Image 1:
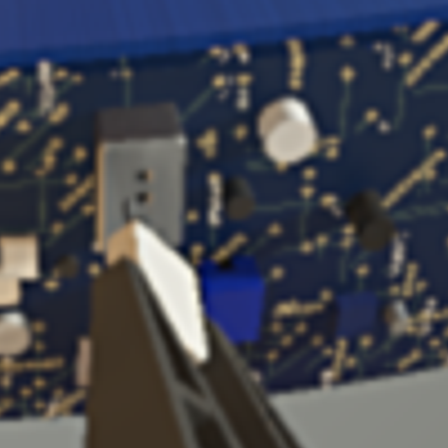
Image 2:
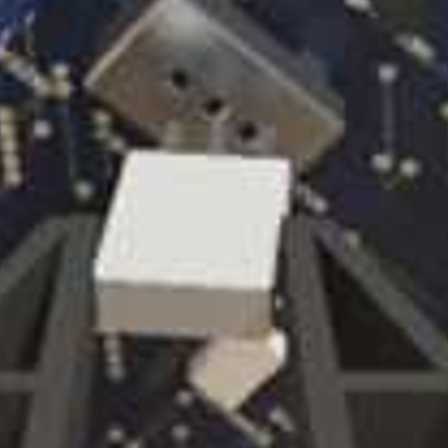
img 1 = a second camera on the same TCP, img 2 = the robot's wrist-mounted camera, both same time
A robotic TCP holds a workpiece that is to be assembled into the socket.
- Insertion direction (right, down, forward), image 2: [0.05, -0.40, 0.92]
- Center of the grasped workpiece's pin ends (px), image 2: (220, 131)
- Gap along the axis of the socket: 3.0 mm
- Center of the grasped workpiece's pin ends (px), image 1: (145, 217)
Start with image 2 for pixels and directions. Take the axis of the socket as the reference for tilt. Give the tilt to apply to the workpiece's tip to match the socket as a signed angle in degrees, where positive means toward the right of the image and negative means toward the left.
-2°
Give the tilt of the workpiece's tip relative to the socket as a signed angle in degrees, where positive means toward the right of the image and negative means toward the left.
+2°
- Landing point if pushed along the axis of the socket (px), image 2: (222, 113)
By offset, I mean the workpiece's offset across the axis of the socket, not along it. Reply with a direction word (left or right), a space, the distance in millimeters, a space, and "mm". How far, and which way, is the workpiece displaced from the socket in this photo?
right 0.7 mm
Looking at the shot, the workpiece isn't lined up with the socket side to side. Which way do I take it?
Left
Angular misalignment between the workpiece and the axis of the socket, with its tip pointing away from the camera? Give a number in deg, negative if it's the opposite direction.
-2
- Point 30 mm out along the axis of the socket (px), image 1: (174, 360)
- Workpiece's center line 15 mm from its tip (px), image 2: (197, 235)
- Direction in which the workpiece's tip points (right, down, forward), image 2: [0.09, -0.42, 0.90]
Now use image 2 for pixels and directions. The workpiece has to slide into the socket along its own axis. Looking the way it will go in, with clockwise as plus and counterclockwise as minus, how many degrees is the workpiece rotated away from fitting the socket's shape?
-40°
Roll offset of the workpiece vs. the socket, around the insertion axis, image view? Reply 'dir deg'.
ccw 40
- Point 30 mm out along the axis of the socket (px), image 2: (183, 322)
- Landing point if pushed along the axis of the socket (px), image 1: (142, 203)
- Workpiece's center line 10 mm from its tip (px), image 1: (151, 266)
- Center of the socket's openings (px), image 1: (142, 199)
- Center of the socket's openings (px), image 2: (214, 108)
